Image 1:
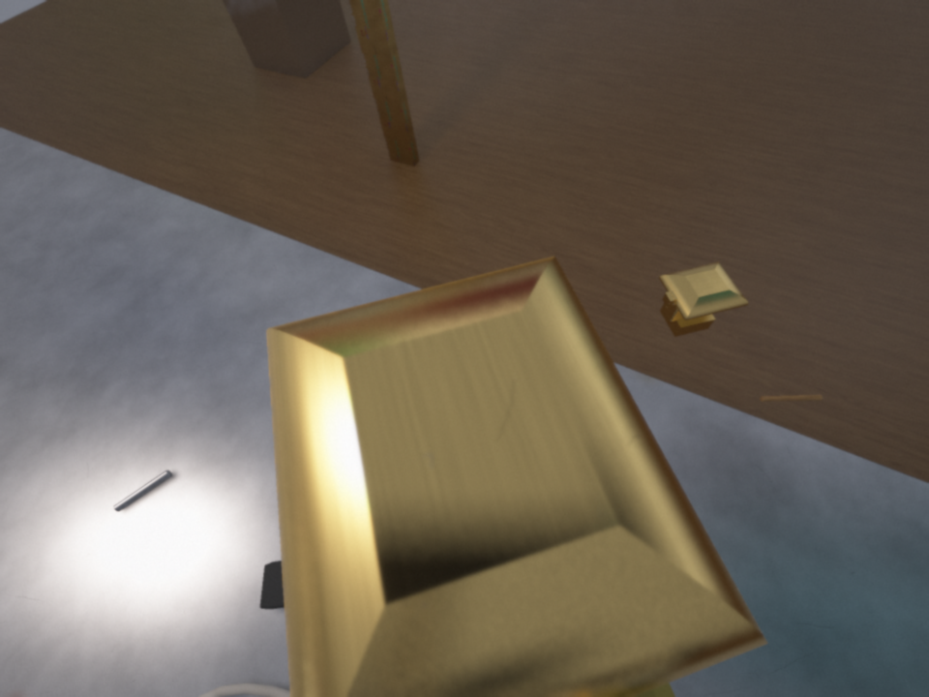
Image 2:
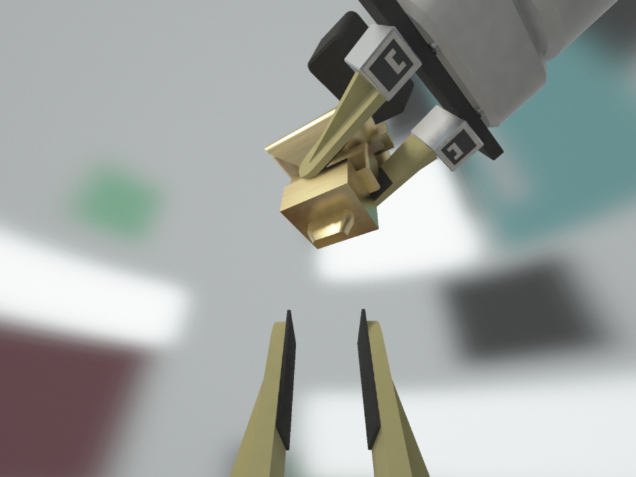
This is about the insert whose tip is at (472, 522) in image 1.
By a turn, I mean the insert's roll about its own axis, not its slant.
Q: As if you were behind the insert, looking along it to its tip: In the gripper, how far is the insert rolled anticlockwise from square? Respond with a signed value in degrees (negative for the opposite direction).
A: 16.4
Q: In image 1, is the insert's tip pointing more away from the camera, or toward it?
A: away
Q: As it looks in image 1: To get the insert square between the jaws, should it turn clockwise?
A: yes
